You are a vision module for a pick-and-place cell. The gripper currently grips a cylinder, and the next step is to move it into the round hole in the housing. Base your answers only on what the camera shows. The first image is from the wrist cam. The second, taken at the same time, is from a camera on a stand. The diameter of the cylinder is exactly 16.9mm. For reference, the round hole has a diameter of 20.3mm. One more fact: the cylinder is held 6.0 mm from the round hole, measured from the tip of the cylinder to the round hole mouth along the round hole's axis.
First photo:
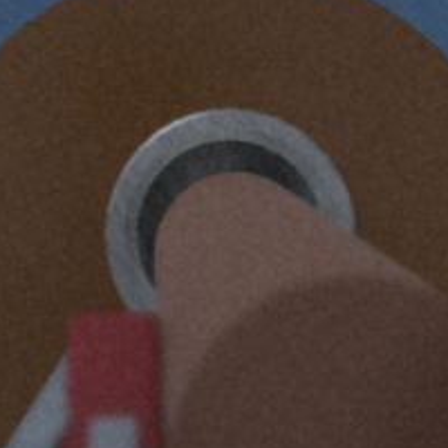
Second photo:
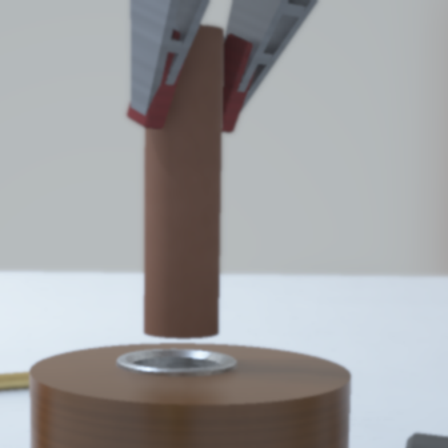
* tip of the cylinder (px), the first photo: (236, 256)
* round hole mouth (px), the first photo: (231, 235)
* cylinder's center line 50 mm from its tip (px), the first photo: (308, 381)
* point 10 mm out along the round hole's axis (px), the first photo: (239, 248)
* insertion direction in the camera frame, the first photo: [0.01, 0.10, 0.99]
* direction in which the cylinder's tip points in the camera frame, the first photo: [0.01, 0.10, 0.99]
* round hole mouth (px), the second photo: (176, 358)
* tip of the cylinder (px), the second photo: (181, 333)
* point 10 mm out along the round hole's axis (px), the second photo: (177, 314)
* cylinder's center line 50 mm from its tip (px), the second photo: (183, 104)
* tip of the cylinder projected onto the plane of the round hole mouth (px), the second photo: (180, 359)
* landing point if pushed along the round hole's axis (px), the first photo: (232, 248)
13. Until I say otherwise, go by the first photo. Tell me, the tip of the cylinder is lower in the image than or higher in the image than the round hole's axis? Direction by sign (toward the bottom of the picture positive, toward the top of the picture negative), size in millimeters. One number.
1.3
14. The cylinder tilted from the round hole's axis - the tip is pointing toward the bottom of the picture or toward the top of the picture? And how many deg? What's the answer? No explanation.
0°
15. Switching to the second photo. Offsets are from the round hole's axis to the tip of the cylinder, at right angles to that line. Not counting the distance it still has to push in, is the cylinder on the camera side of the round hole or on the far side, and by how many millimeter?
On the camera side, 0.9 mm.
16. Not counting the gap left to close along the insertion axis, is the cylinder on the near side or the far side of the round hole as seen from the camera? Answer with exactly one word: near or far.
near
